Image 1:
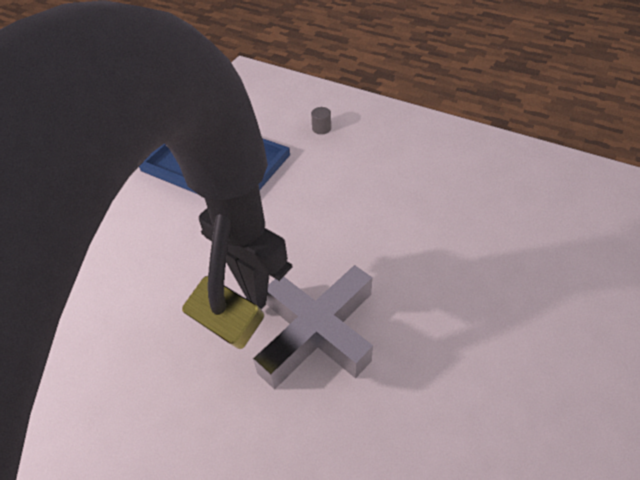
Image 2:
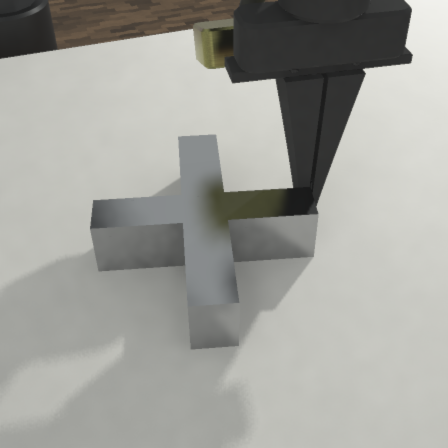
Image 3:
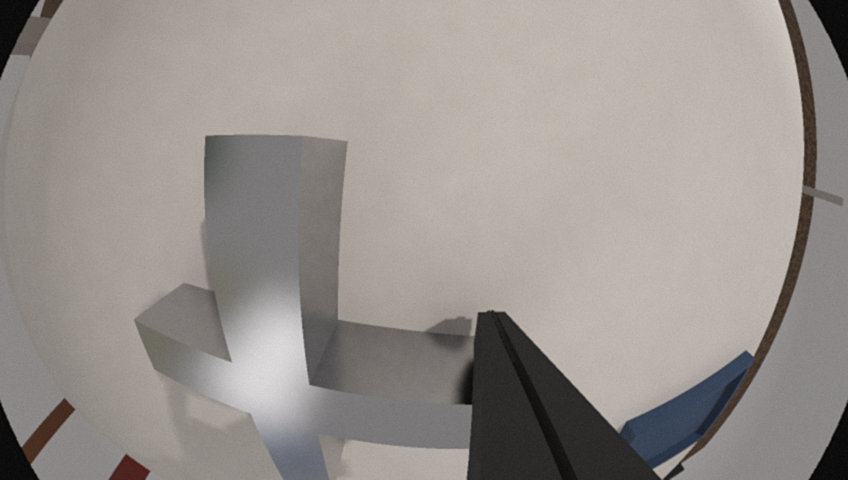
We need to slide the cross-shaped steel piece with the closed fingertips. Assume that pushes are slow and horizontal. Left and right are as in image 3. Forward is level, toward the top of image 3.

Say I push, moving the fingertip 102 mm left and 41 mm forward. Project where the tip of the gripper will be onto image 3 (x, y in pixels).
(198, 211)

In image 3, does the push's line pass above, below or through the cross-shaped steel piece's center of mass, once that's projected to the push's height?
Above it

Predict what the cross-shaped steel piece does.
It slides, and turns counterclockwise by about 40° (seen from above).

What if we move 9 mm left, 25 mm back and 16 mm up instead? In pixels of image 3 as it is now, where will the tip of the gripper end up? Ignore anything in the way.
(461, 409)
